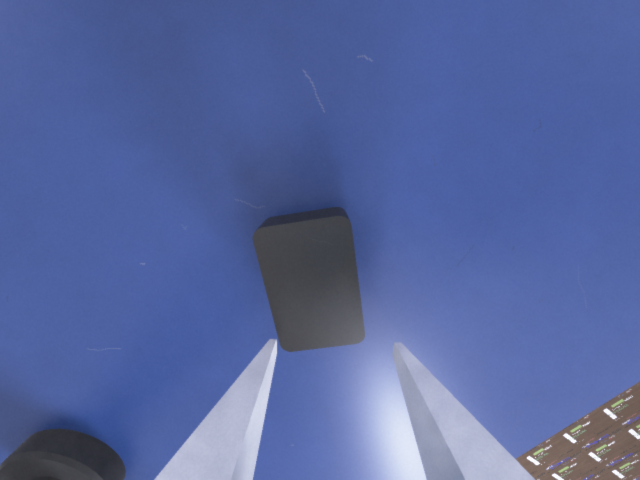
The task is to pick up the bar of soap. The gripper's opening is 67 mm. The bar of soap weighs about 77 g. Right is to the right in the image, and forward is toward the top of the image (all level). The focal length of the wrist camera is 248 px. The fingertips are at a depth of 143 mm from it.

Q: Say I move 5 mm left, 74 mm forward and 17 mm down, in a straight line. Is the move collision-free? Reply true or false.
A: false
